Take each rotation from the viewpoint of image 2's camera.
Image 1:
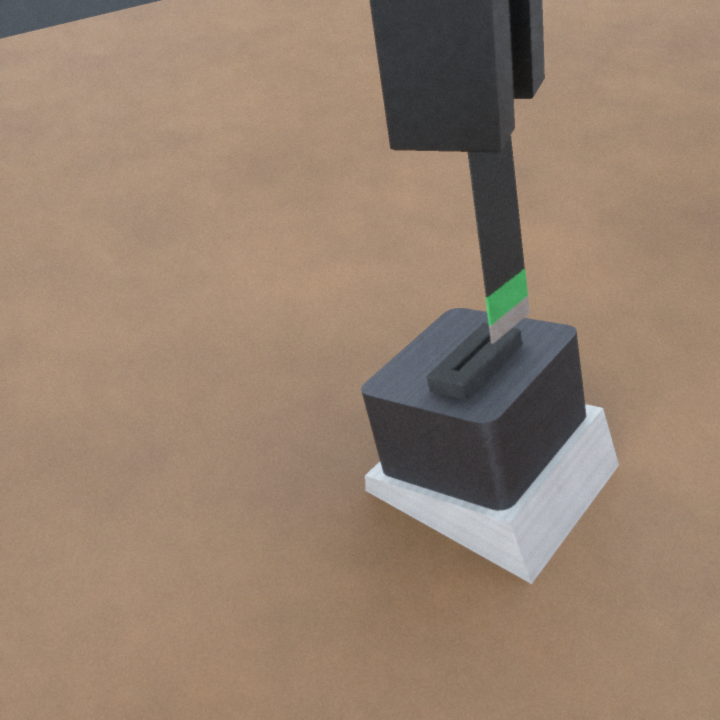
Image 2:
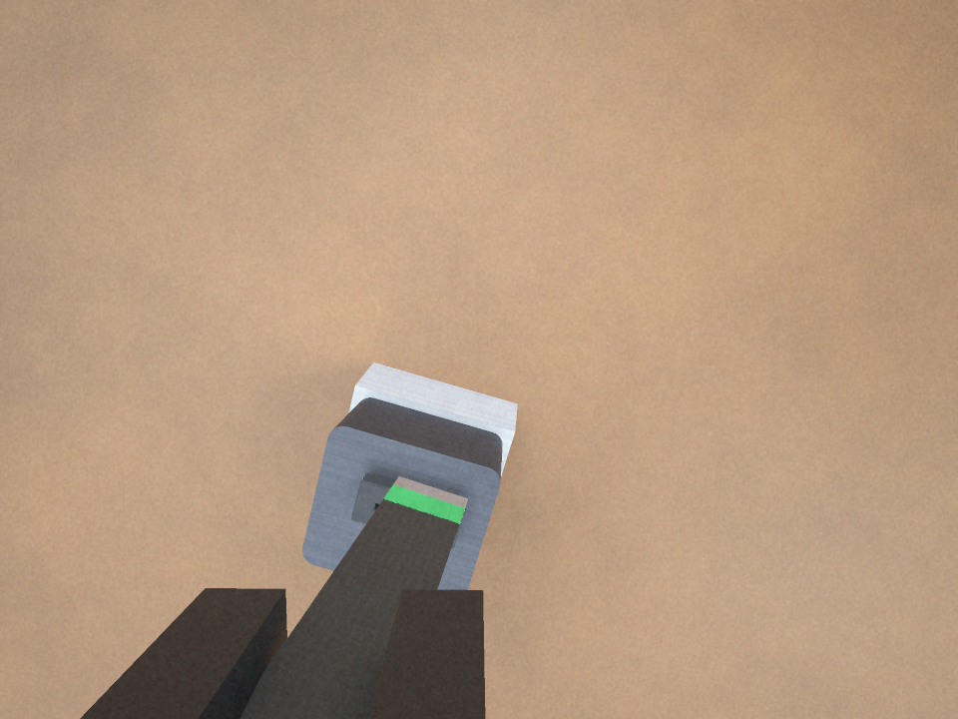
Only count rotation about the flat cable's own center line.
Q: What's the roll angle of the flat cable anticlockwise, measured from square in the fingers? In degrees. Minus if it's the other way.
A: -15
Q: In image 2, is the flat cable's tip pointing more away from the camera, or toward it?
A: away
